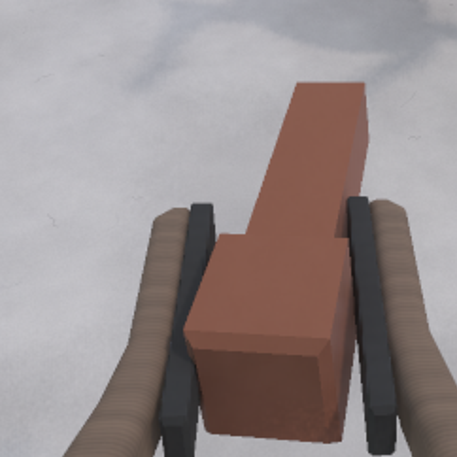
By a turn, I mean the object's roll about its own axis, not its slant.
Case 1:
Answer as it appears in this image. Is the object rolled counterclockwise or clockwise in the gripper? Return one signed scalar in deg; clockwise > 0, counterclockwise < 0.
-4
